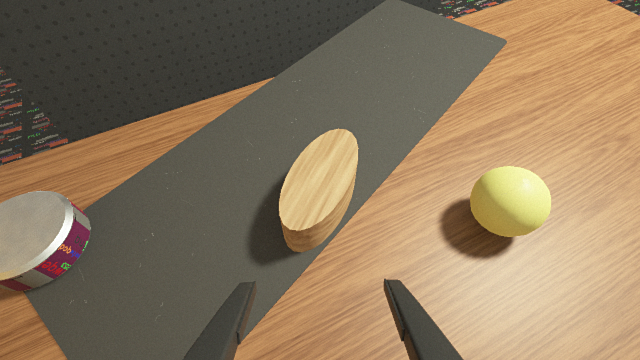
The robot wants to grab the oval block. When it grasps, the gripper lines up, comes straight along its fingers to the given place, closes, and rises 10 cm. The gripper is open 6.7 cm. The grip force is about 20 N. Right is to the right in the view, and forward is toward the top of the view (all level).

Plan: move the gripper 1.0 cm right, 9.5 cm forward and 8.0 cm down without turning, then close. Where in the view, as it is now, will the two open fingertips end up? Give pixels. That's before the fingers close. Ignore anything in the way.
(293, 207) and (368, 206)

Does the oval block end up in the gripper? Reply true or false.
false

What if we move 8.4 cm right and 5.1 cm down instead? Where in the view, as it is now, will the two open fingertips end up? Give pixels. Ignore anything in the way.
(398, 310) and (500, 308)

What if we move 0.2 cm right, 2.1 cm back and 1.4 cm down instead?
(259, 335) and (386, 333)
